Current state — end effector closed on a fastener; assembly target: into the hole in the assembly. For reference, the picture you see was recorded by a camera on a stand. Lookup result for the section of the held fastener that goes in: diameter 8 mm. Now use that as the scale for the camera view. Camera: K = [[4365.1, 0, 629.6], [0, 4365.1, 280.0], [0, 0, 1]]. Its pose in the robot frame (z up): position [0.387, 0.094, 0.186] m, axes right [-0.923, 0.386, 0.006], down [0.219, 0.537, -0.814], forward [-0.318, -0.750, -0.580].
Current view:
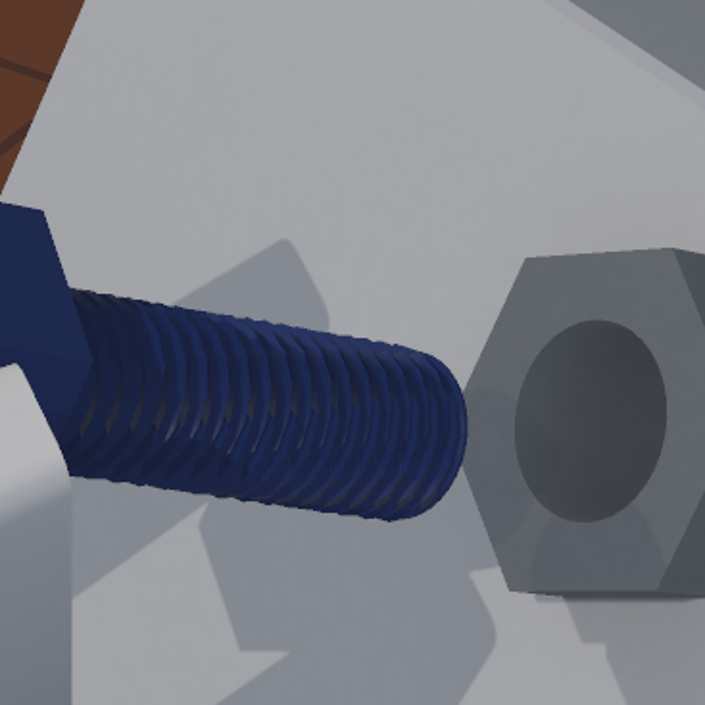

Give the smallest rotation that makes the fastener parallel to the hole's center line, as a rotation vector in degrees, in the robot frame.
[0, 1, -1]
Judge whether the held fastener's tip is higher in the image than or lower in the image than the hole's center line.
Lower
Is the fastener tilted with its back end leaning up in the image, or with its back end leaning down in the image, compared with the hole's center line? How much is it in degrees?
Up, 1°
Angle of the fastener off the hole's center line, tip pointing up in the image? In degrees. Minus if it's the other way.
-1
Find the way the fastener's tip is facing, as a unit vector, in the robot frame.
[-0.80, -0.25, -0.55]
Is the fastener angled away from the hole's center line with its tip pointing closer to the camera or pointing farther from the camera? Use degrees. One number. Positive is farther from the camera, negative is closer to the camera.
1
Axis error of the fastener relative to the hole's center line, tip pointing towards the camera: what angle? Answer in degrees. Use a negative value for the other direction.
-1
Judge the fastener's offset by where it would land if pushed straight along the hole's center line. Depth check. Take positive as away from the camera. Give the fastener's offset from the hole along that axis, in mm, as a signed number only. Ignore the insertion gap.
+2
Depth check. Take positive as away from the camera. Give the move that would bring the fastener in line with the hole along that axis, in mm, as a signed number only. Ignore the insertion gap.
-2
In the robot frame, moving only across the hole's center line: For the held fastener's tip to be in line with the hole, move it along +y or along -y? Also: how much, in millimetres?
+y, 1 mm
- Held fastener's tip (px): [407, 435]
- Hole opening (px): [589, 421]
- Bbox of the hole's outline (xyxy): [514, 320, 666, 522]
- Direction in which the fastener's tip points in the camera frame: [0.64, 0.13, 0.76]
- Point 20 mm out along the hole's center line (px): [280, 374]
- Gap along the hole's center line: 9 mm
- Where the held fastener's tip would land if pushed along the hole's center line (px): [545, 454]
